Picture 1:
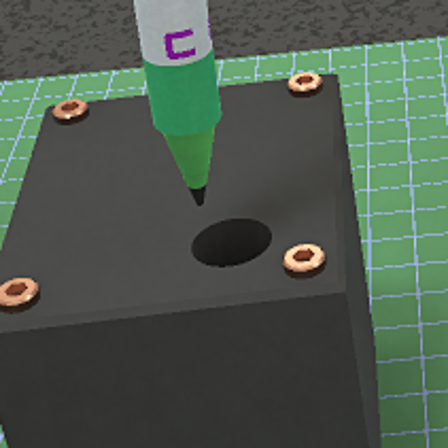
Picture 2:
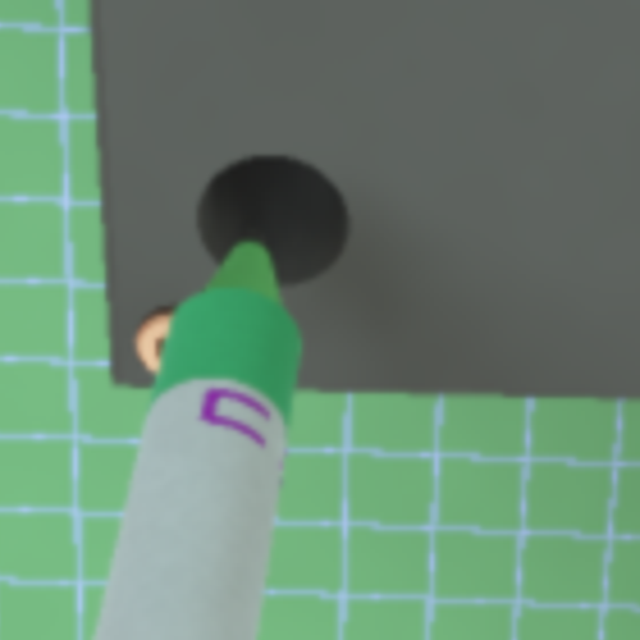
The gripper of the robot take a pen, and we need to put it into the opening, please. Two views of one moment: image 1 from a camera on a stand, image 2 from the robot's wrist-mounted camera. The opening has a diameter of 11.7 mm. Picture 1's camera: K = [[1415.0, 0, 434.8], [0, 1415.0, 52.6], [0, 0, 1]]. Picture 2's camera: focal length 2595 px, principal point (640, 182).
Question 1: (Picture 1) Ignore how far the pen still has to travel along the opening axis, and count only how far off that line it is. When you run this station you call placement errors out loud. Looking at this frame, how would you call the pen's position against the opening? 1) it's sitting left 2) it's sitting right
1

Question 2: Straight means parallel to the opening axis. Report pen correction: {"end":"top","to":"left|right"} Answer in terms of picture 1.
{"end":"top","to":"left"}

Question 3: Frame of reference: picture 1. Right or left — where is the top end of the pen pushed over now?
It is pushed over to the right.
